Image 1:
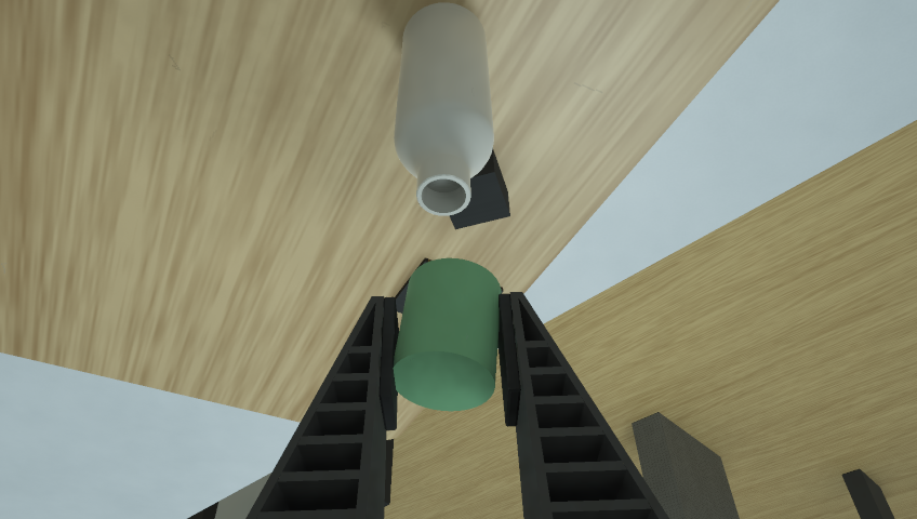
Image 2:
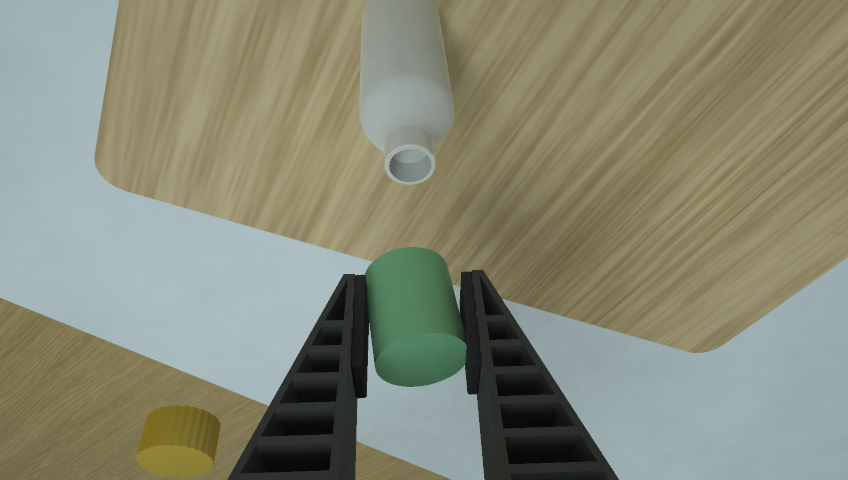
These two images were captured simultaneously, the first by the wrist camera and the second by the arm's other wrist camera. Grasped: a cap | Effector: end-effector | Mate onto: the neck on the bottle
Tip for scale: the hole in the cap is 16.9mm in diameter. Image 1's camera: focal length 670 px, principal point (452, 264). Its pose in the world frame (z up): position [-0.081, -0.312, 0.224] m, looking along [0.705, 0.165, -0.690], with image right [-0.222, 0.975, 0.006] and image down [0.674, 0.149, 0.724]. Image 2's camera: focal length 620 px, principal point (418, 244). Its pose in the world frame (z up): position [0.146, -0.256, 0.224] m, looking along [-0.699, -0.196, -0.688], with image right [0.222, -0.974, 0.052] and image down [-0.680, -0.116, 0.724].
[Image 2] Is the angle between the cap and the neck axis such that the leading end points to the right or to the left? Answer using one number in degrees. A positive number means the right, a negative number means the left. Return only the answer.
-6

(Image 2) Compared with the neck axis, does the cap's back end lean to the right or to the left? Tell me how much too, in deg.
6° right
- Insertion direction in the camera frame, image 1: [-0.01, -0.72, 0.69]
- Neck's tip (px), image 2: (410, 165)

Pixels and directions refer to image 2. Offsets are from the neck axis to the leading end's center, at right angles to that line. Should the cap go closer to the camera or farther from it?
Closer

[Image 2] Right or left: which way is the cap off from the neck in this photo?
It's off to the left.

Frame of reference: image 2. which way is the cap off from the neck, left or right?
left
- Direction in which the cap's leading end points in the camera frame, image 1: [0.10, -0.72, 0.69]
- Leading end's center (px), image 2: (406, 275)

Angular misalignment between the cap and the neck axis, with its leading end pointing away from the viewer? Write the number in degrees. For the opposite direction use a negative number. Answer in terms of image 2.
0
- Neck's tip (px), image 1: (443, 196)
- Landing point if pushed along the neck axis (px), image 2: (401, 177)
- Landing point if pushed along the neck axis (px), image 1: (453, 184)
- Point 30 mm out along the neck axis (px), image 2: (415, 240)
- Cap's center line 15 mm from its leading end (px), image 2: (415, 323)
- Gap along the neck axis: 37.8 mm
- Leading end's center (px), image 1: (454, 289)
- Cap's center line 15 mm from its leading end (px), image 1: (447, 341)
